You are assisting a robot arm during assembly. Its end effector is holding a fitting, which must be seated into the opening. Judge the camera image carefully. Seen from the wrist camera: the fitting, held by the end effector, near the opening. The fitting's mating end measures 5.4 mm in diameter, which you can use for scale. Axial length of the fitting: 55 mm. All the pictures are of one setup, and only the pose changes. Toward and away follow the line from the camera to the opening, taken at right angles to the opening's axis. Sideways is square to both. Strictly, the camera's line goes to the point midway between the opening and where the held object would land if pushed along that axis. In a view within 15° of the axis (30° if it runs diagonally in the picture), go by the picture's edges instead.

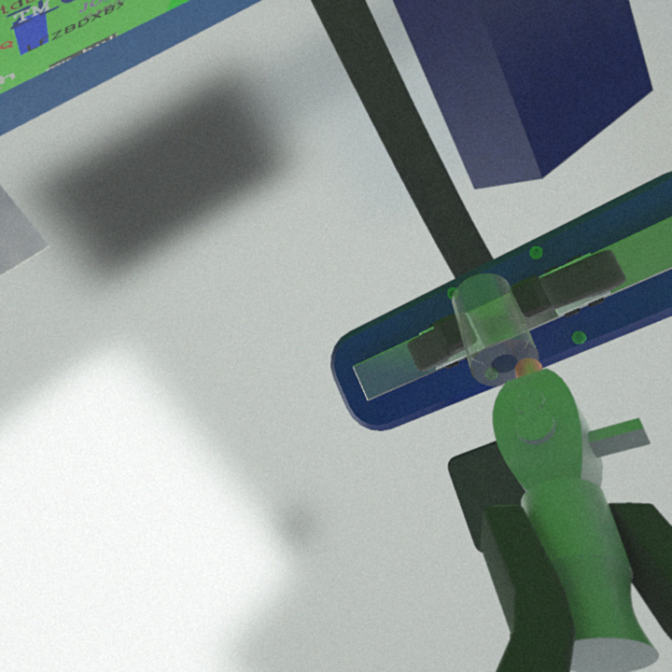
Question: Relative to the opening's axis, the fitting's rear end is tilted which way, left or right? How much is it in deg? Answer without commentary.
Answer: 5° left

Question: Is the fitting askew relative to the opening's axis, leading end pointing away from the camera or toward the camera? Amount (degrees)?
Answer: 3° away
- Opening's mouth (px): (504, 363)
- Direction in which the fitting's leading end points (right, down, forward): [0.09, -0.66, 0.74]

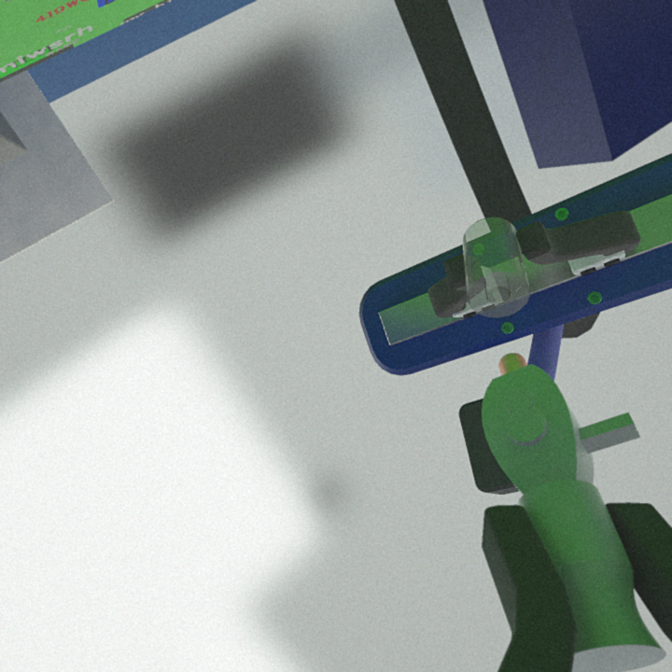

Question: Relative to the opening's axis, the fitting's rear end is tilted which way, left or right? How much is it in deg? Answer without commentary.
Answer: 7° right

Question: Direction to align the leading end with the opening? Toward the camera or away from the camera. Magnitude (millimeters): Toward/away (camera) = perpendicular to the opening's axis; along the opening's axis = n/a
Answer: 2 mm away
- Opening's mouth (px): (498, 295)
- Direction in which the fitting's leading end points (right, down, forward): [0.00, -0.70, 0.72]

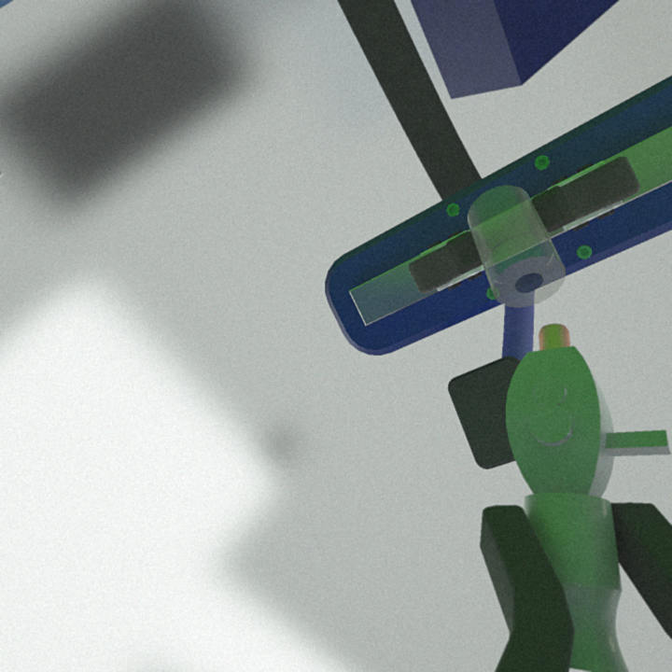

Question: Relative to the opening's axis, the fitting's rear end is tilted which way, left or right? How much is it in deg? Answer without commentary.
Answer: 16° left

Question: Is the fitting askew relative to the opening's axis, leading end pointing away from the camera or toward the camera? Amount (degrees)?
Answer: 6° toward

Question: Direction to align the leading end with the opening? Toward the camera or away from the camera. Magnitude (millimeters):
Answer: 1 mm toward
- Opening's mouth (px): (529, 283)
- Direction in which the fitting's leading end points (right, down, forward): [0.12, -0.89, 0.44]

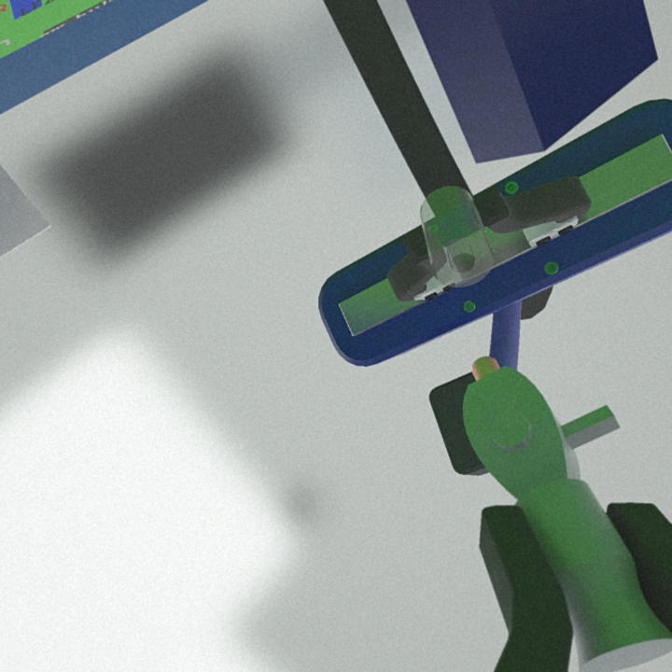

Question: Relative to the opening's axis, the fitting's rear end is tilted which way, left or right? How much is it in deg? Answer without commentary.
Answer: 8° right

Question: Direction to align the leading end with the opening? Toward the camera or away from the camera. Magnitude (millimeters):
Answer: 7 mm toward
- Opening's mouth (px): (462, 263)
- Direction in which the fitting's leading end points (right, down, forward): [-0.15, -0.68, 0.72]

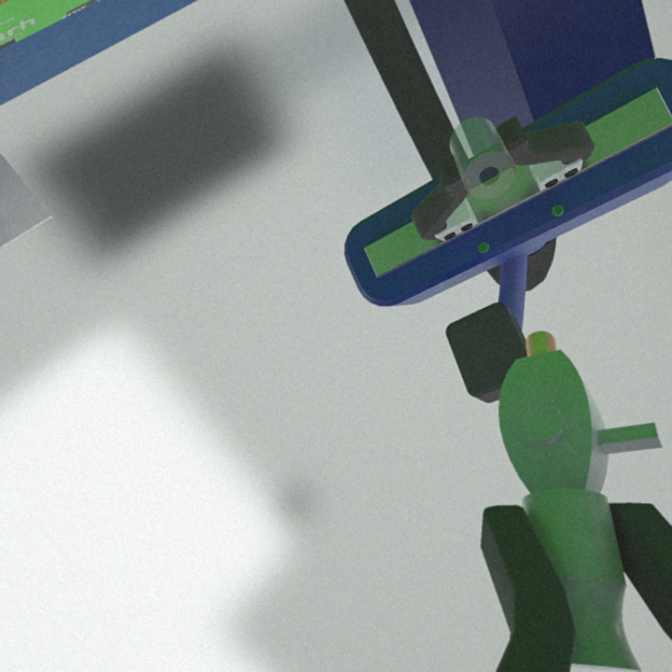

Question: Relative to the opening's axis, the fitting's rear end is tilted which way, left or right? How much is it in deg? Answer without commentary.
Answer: 11° left

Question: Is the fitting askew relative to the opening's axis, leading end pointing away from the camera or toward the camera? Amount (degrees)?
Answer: 9° toward
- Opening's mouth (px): (489, 176)
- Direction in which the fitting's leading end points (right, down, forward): [0.08, -0.84, 0.53]

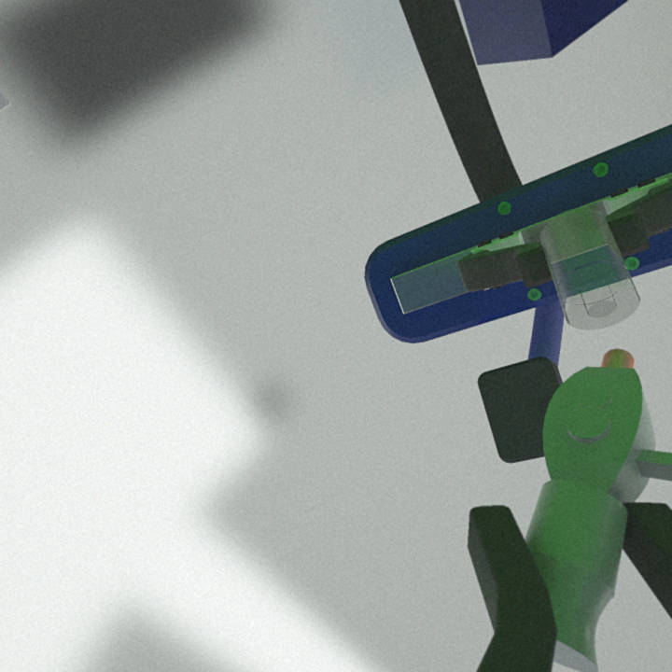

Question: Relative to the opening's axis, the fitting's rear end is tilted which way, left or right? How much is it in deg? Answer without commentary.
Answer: 23° left

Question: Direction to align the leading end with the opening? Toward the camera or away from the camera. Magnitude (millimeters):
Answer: 1 mm away
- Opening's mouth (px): (602, 309)
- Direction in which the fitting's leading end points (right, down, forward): [0.46, -0.73, 0.50]

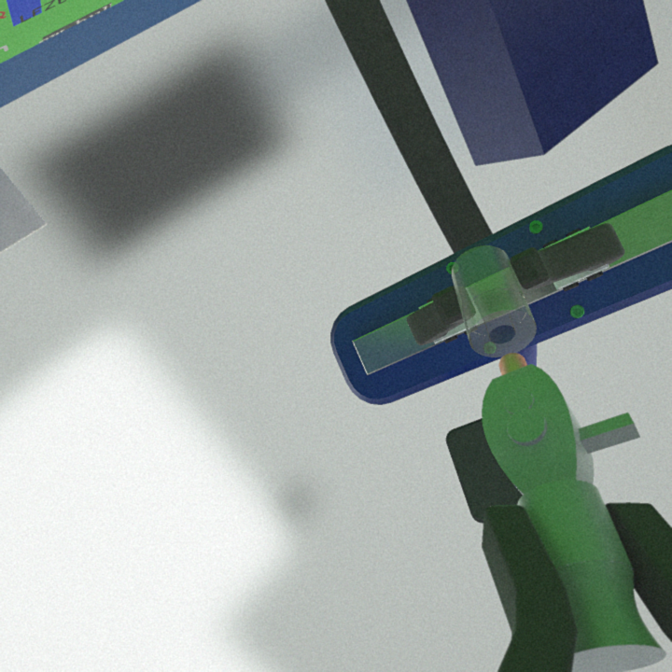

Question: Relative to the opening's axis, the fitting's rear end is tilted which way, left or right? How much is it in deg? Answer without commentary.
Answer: 0°

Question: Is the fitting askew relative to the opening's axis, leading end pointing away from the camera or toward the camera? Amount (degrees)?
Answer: 0°

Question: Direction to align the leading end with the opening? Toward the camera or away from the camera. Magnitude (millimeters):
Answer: 0 mm
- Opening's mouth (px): (502, 334)
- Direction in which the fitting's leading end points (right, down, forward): [0.00, -0.70, 0.72]
